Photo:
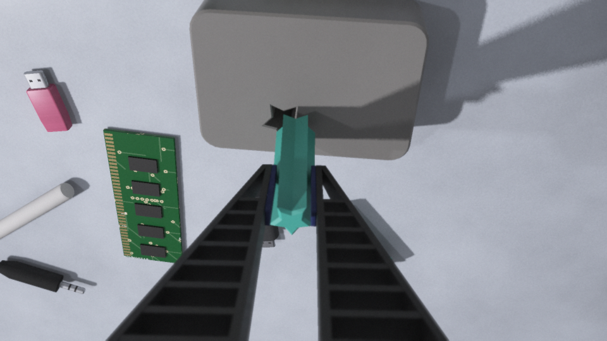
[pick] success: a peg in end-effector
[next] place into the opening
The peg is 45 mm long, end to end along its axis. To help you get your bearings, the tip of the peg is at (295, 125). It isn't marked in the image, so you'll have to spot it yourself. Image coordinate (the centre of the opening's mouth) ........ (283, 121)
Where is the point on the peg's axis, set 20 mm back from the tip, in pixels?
(294, 164)

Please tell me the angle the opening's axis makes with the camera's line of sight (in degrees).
33

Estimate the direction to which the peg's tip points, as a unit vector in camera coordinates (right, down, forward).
[0.02, -0.70, 0.71]

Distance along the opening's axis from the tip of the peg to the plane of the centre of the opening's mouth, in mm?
2.7 mm

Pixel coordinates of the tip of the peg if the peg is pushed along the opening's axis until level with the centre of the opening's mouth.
(296, 121)

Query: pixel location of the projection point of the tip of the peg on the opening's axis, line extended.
(282, 125)

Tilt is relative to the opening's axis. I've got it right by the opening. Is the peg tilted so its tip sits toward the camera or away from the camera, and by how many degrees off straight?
Tip toward the camera, 6°

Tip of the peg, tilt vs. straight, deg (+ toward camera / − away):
6°

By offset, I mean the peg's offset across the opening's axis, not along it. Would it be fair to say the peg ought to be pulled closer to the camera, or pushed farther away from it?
pushed

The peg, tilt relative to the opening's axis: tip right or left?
left
